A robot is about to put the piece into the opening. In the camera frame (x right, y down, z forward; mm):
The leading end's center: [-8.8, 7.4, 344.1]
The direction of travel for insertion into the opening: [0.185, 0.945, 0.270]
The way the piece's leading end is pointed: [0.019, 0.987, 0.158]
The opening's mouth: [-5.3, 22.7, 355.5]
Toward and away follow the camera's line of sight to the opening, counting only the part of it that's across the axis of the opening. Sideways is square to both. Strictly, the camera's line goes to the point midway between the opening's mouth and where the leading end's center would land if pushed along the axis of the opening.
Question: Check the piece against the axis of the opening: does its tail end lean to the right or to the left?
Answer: right
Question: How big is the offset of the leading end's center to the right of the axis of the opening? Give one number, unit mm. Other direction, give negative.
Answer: -1
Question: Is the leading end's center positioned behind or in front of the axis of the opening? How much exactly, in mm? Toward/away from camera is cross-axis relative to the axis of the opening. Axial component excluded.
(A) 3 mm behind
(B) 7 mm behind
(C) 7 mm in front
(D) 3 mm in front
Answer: C
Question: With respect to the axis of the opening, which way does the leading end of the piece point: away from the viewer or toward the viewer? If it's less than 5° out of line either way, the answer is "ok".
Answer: toward
